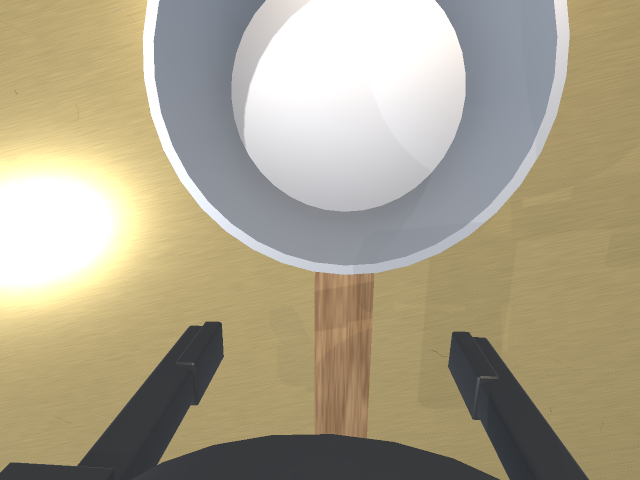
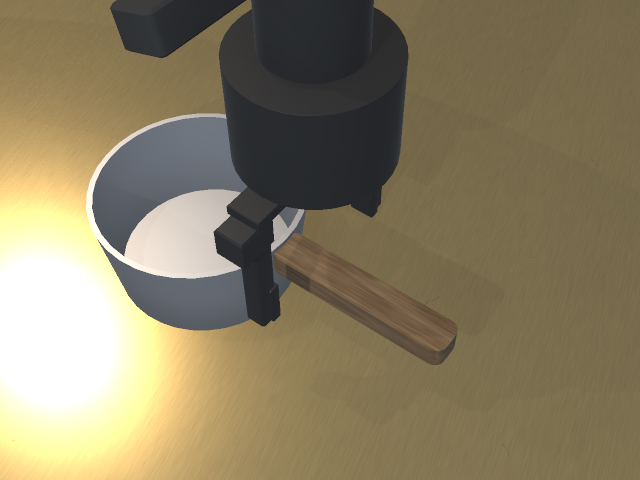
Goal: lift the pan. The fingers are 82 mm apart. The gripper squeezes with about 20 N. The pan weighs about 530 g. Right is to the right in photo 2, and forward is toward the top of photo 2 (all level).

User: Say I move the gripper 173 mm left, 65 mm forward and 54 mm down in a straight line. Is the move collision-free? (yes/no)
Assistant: no
